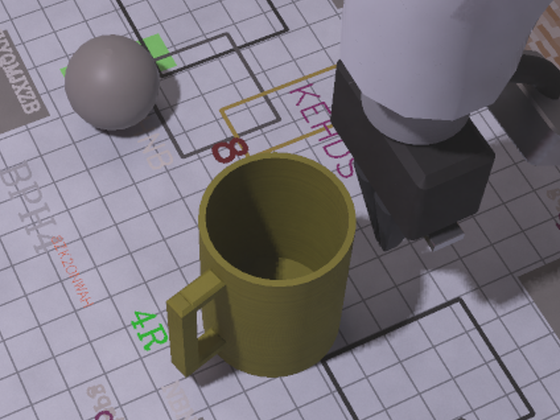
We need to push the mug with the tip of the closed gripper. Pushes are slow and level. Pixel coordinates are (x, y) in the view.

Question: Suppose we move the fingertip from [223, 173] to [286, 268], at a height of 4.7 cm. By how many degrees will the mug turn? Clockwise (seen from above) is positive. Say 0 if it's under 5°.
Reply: 15

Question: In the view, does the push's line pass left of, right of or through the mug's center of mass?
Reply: Right of it

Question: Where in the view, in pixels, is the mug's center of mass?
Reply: [264, 282]

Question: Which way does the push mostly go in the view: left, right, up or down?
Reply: down
